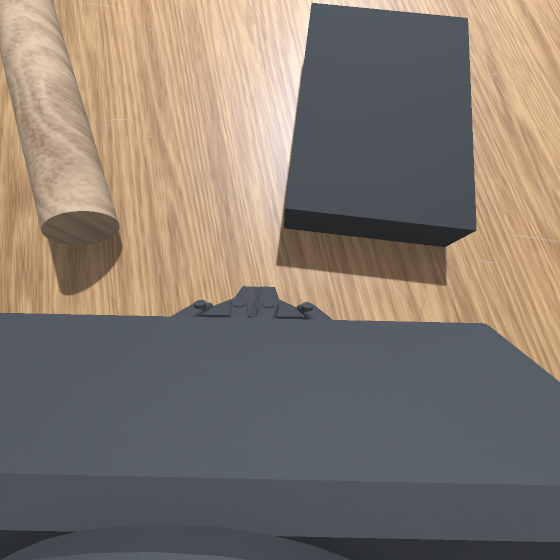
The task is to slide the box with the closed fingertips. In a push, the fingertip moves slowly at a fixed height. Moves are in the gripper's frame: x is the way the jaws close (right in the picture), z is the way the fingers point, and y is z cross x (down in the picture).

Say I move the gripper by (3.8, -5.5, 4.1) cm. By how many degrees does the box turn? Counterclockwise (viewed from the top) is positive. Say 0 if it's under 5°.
0
